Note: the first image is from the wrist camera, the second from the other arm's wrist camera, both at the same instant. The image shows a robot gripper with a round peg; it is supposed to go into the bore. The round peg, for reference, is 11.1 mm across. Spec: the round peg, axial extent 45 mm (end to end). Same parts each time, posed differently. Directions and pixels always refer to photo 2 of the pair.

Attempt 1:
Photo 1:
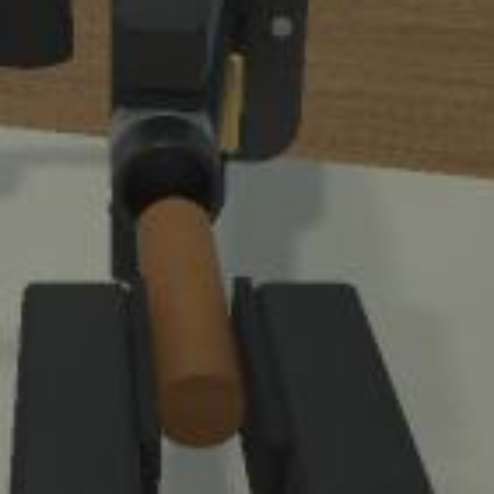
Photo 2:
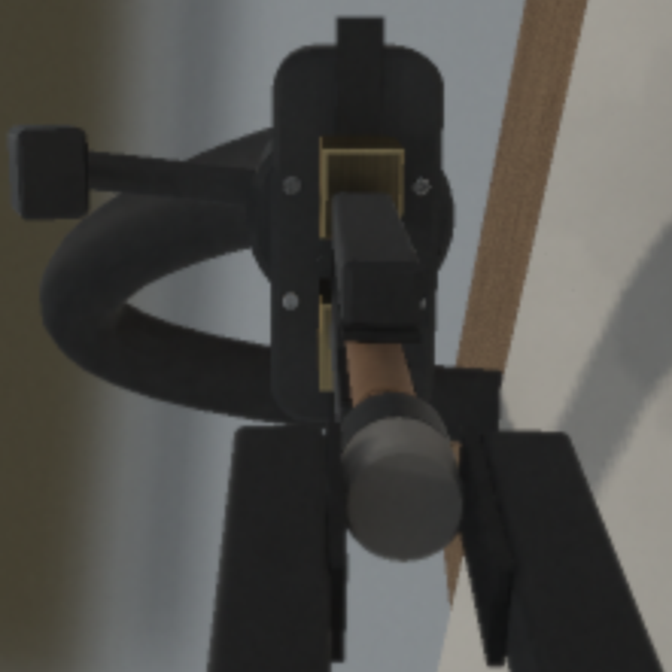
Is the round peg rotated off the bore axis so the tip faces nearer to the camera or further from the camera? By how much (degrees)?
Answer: 0 deg
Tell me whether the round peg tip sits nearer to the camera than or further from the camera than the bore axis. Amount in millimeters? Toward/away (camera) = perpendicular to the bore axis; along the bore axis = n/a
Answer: 0.0 mm
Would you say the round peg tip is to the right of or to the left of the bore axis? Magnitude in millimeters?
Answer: 0.0 mm
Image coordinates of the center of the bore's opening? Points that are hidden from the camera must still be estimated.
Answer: (392, 443)

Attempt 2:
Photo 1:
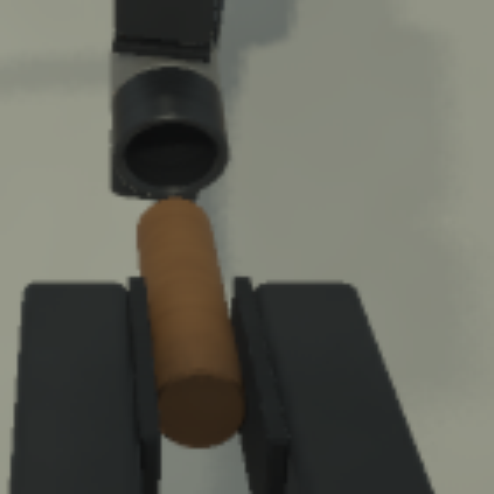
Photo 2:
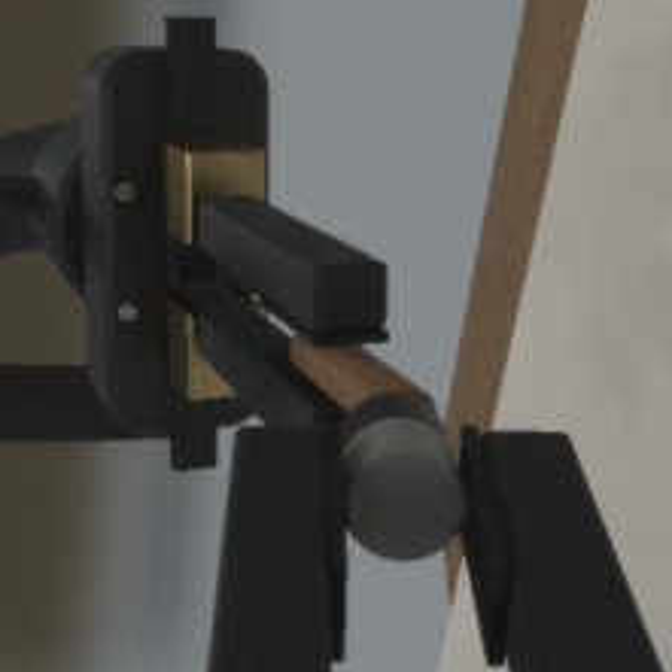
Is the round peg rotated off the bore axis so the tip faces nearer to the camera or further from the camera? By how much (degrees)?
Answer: further, 5 deg
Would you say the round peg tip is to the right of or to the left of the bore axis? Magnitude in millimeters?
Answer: right, 3.4 mm
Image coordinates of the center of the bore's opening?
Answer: (392, 443)

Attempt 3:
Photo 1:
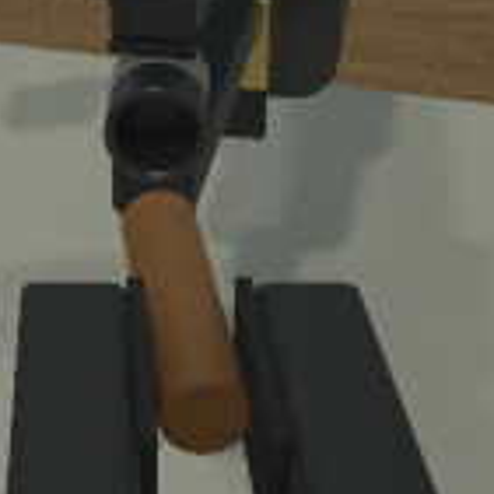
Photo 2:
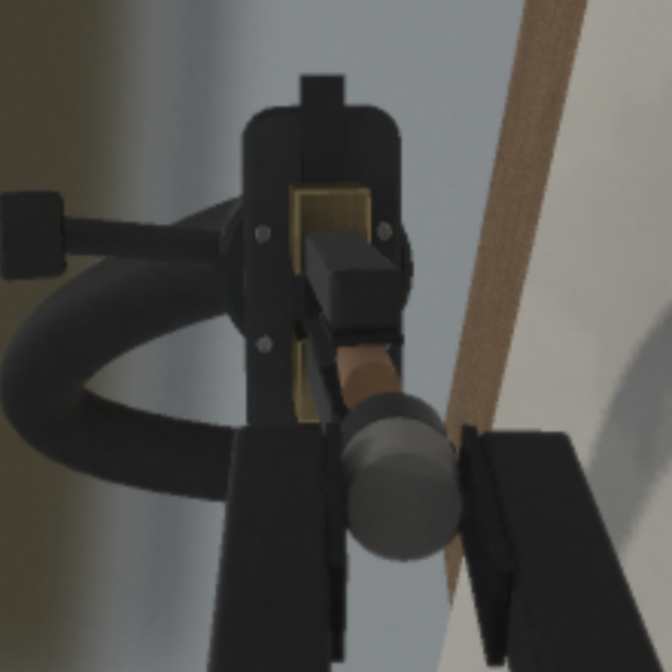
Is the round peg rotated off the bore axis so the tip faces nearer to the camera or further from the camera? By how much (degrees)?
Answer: nearer, 9 deg
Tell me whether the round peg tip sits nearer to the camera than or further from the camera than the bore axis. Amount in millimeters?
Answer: further, 1.2 mm
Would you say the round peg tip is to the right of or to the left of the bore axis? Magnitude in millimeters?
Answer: left, 1.6 mm
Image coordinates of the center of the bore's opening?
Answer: (392, 443)

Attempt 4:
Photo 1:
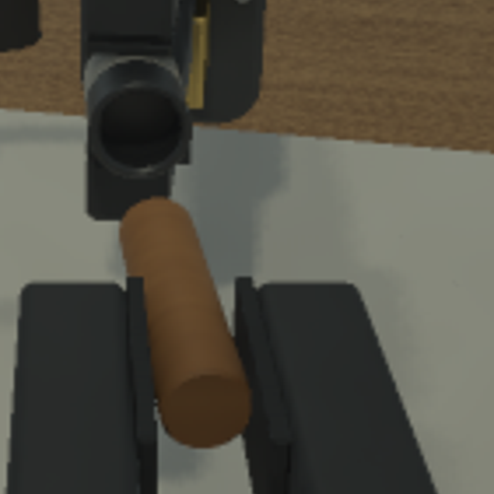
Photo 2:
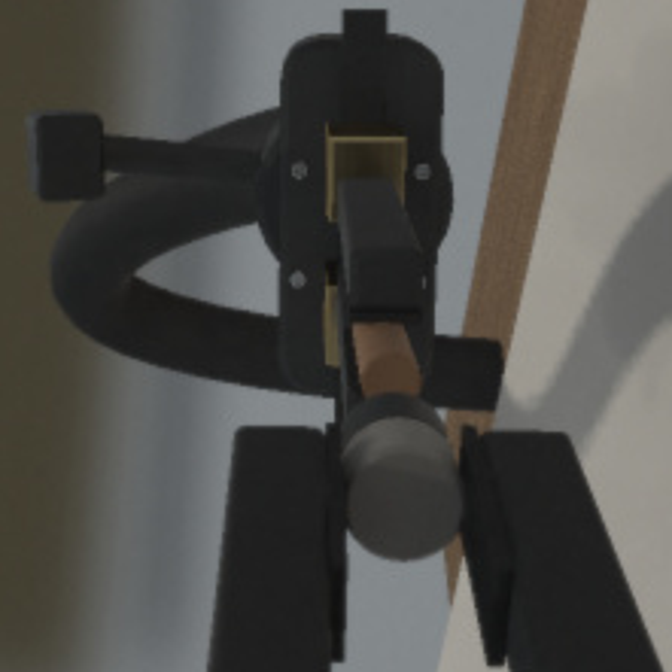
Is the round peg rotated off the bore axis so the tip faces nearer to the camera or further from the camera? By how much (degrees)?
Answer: nearer, 3 deg
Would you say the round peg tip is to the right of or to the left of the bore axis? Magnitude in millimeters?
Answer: right, 2.0 mm
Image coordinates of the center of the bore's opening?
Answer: (392, 443)

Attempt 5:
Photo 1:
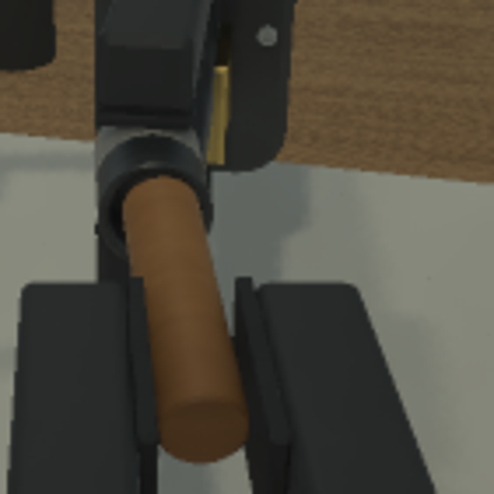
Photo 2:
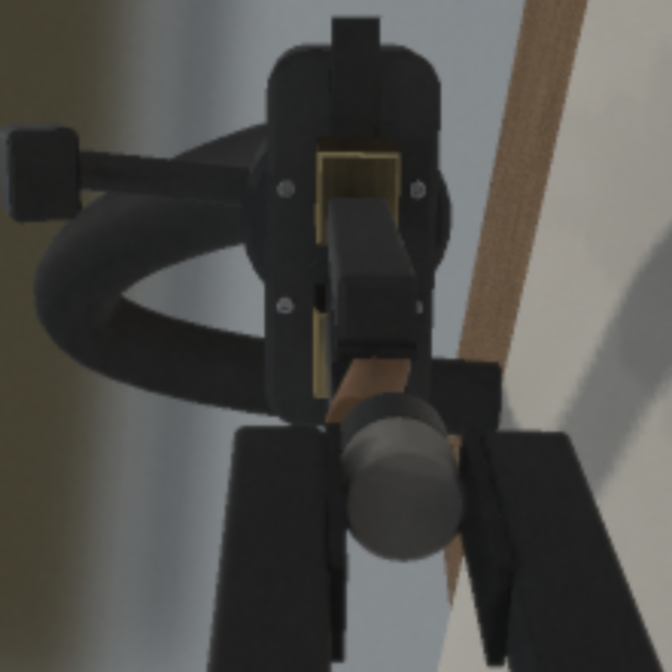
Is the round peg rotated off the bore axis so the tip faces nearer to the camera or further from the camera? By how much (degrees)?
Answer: nearer, 4 deg
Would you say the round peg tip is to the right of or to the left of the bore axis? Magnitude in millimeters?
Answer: left, 5.0 mm
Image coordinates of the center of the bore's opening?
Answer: (392, 443)

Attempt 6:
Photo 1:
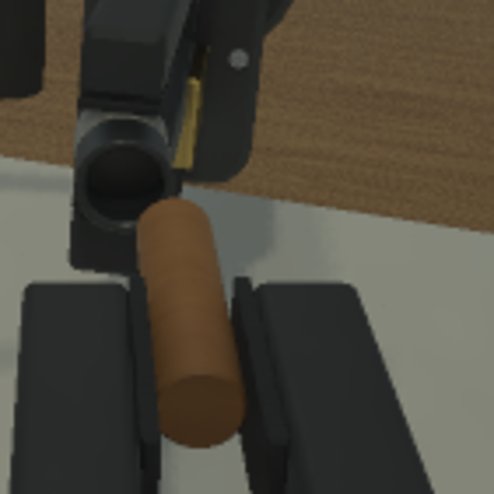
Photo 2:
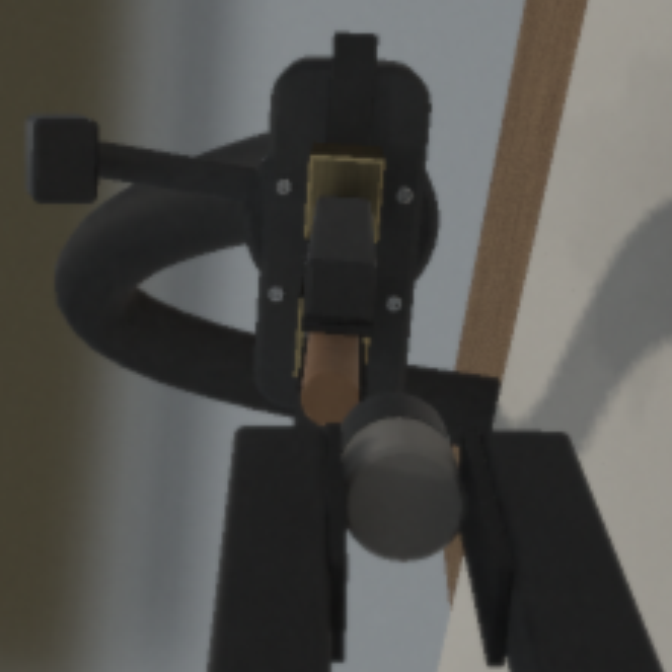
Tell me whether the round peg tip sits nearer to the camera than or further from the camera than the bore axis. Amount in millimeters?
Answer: further, 3.9 mm
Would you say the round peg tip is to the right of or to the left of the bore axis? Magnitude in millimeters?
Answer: left, 9.7 mm
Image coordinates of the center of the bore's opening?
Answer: (392, 443)
